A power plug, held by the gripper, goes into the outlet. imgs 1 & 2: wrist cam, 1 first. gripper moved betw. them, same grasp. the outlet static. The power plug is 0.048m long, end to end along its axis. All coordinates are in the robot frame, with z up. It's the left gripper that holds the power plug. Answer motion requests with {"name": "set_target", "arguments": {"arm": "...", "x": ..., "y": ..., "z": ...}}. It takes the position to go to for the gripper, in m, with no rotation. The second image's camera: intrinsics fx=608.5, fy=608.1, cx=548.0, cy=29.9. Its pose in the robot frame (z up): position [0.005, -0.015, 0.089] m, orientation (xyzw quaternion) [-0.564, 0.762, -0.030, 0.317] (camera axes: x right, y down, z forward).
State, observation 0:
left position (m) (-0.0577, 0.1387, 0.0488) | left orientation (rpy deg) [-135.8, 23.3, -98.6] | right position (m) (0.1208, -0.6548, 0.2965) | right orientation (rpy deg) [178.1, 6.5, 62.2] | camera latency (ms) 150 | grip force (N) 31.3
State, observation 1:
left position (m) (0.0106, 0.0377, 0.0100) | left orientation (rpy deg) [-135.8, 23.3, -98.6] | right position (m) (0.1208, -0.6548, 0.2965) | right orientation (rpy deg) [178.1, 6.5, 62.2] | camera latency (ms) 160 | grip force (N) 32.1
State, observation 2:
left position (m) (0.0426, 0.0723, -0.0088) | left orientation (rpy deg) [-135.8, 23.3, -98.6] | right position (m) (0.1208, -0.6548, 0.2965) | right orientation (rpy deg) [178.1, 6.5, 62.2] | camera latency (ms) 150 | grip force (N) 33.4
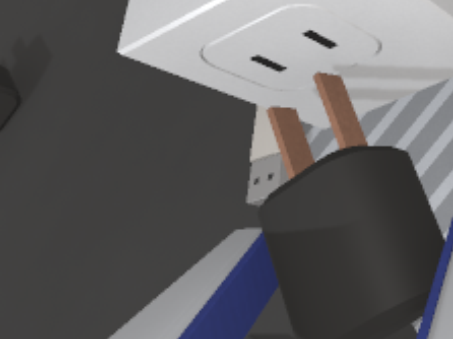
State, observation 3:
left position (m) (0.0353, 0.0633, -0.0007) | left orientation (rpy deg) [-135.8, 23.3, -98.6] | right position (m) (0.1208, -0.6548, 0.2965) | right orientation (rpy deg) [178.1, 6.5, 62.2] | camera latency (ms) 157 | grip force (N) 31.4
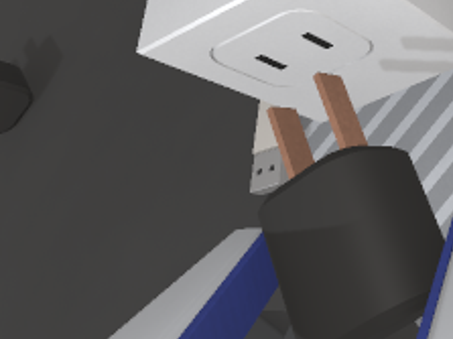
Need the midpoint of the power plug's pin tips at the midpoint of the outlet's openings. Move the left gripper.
{"name": "set_target", "arguments": {"arm": "left", "x": 0.0448, "y": 0.0652, "z": 0.0005}}
